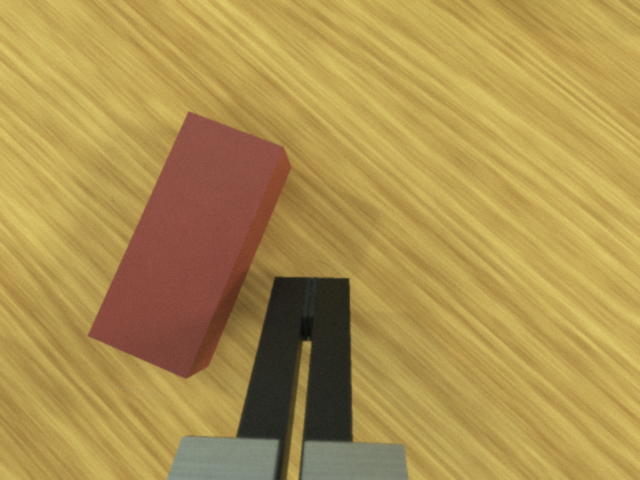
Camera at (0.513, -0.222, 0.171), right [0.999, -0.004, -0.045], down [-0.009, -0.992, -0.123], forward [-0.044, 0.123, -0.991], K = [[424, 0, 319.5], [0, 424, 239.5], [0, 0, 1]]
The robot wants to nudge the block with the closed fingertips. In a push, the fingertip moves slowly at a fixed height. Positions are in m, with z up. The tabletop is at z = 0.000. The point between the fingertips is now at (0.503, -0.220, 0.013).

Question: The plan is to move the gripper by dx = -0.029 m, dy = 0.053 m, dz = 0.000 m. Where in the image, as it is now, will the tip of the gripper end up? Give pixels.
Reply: (237, 153)

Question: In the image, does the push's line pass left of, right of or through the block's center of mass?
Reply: Right of it

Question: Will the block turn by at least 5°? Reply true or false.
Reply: true
